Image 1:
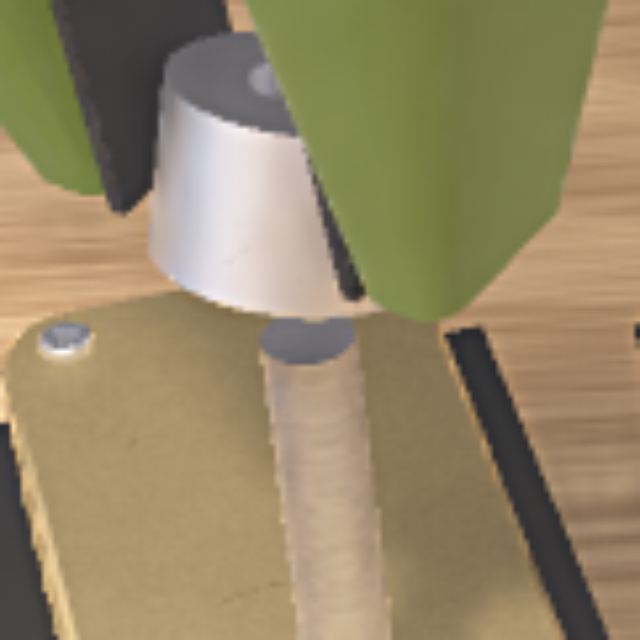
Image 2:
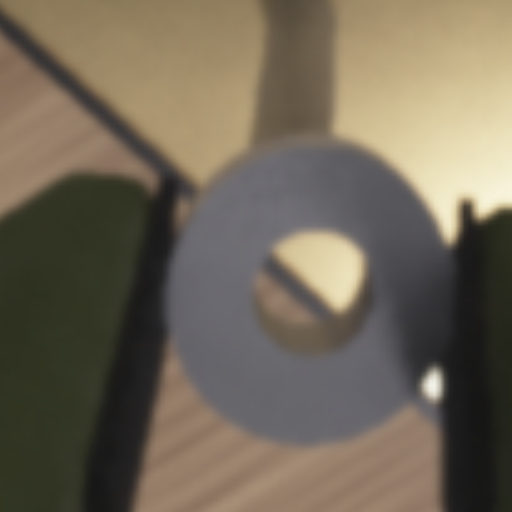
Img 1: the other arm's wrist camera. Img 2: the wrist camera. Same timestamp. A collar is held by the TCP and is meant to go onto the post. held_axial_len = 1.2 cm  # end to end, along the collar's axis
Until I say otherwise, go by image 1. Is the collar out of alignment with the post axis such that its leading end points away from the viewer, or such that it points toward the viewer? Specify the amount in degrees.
10° toward
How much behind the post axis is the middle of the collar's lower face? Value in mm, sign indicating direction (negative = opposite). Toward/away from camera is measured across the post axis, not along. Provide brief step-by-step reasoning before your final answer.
Image 1: leading end at (285, 261), post at (308, 336)
Image 2: leading end at (306, 267), post at (288, 176)
Let g be the gap along the axis, d the offset away from image 1's camera, and s the offset to the right in image 1
s ≈ -0.8 mm
In image 1 it looks 4.9 mm out along the axis: 0.81 g + 0.58 d = 4.9
In image 2 it looks 5.7 mm out along the axis: 0.36 g - 0.68 d - 0.64 s = 5.7
Solving: g = 8.3 mm, d = -3.2 mm
Final answer: -3.2
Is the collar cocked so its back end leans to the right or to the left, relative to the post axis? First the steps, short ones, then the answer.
Leading end at (285, 261)
10 mm back along its center line: (302, 113)
If it were straight, that would be at (268, 128)
The difference has a component of 35.2 px to the right
At about 16.25 px/mm, that's 35.2 / 16.25 = 2.2 mm
Its back end leans asin(2.2 / 10) = 13° that way, so its leading end points to the left
Final answer: Right
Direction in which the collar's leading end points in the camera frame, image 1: [-0.10, 0.89, 0.44]
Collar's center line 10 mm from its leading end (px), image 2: (312, 289)
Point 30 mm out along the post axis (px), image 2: (270, 376)
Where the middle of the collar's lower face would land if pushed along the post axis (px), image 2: (308, 218)
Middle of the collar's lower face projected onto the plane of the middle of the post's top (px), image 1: (299, 368)
